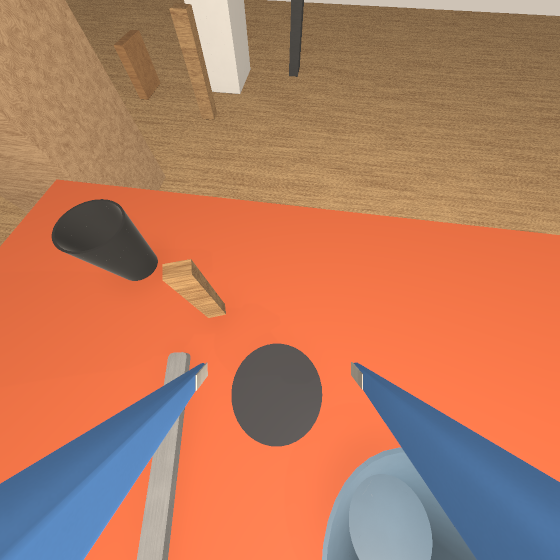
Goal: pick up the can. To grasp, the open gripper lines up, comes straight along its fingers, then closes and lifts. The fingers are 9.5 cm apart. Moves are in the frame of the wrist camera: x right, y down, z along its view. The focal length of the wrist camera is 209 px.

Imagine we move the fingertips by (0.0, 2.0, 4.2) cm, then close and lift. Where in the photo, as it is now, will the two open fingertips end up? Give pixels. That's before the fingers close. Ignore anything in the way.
(224, 371) and (334, 370)

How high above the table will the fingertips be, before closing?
9.6 cm

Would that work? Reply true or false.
true

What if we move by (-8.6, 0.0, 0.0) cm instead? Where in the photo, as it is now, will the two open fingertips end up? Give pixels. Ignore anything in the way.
(78, 369) and (221, 368)

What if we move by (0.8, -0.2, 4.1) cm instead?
(233, 347) and (344, 346)
